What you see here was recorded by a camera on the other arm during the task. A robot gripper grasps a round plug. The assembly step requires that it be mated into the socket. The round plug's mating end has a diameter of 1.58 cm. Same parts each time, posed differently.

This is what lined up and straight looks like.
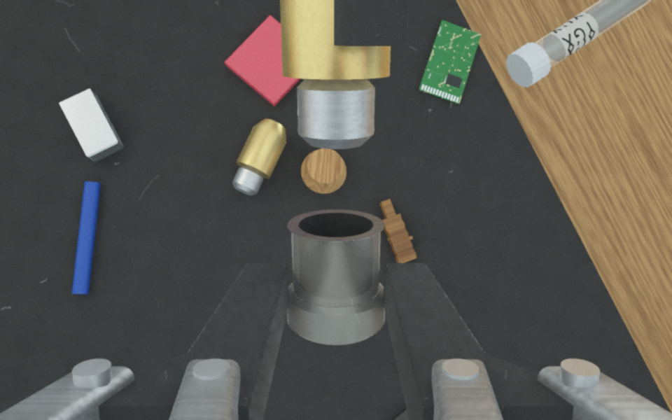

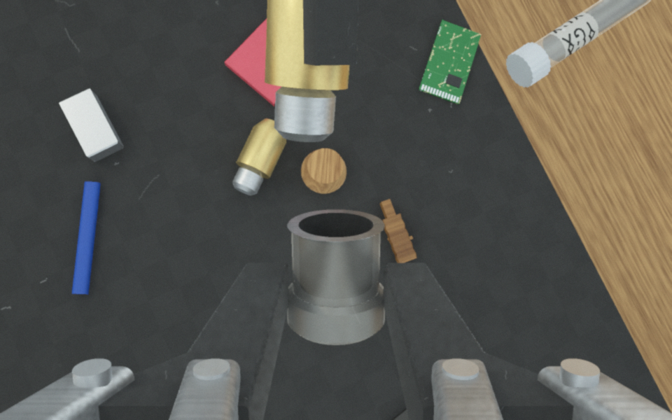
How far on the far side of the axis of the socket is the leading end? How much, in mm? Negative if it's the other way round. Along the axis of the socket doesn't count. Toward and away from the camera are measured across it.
33
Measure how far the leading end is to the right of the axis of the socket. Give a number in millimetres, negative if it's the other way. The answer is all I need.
-8
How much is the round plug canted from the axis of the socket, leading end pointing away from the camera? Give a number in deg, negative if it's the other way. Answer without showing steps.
0
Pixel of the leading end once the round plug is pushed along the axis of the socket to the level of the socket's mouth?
(304, 185)
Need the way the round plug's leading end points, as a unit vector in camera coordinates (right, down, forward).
[-0.08, 0.95, 0.30]

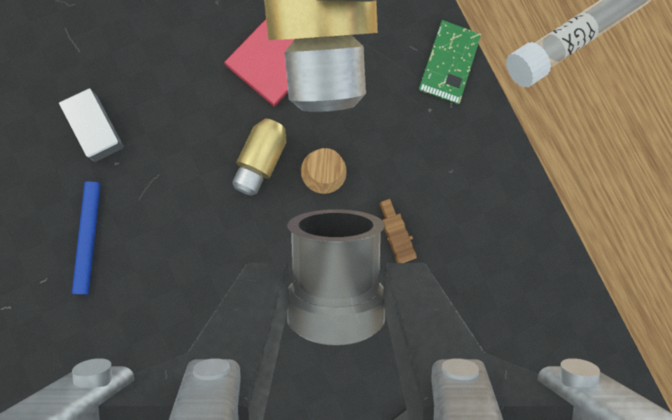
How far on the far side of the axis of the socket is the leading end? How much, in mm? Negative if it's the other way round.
0
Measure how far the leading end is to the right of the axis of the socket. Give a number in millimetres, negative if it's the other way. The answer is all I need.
-2
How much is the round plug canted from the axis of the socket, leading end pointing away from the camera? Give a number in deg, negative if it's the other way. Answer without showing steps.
0
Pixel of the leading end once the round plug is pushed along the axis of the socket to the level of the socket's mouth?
(328, 223)
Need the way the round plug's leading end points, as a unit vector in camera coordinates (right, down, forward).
[0.07, 0.95, 0.31]

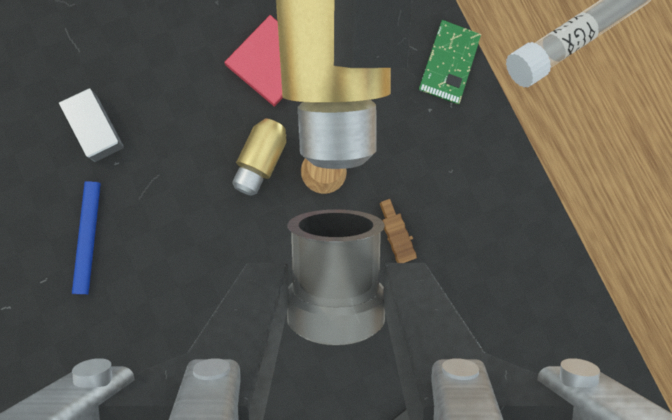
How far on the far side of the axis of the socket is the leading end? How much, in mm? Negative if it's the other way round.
-2
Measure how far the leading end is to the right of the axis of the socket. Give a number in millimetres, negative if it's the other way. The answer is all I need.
1
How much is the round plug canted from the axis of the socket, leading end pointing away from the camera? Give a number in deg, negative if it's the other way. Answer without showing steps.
2
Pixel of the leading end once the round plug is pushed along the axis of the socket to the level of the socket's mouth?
(338, 226)
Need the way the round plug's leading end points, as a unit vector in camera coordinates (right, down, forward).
[0.03, 0.94, 0.34]
